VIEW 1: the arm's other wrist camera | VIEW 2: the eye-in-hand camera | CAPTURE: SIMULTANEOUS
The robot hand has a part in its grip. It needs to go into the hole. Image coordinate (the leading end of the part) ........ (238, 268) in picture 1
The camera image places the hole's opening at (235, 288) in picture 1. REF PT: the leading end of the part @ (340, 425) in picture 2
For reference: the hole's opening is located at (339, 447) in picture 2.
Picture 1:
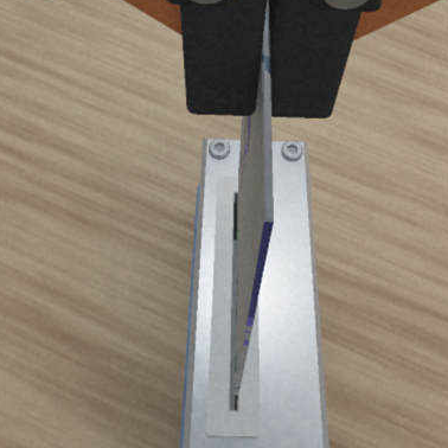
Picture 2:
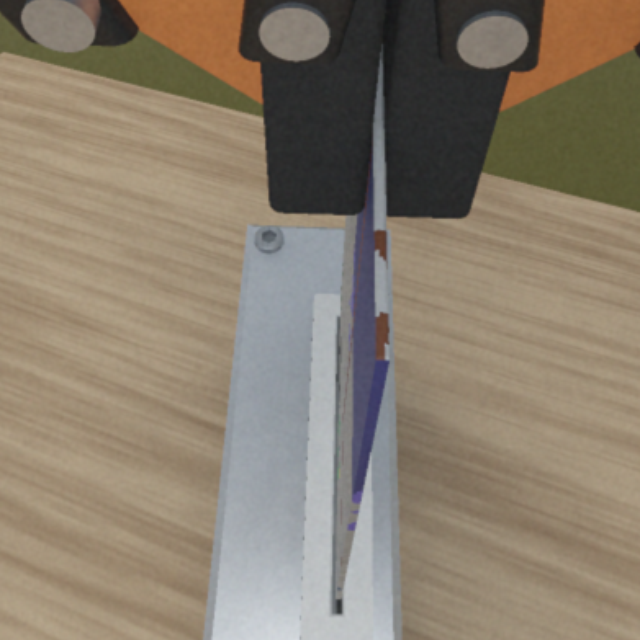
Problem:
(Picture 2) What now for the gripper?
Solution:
It's lined up and straight, so guide it straight in.
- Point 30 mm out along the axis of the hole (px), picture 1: (239, 242)
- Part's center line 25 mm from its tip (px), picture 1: (243, 224)
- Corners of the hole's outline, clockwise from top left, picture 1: (234, 193), (240, 193), (237, 408), (229, 408)
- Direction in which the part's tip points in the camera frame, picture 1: [-0.04, 0.61, 0.79]
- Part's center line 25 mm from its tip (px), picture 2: (347, 364)
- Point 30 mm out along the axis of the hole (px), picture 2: (347, 383)
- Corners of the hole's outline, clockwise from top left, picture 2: (337, 317), (346, 317), (343, 611), (331, 611)
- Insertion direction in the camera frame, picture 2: [-0.05, 0.61, 0.79]
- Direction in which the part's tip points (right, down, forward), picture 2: [-0.04, 0.61, 0.79]
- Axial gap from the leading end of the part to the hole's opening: 13 mm
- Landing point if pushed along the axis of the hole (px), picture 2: (338, 450)
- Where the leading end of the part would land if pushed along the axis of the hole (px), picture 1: (236, 286)
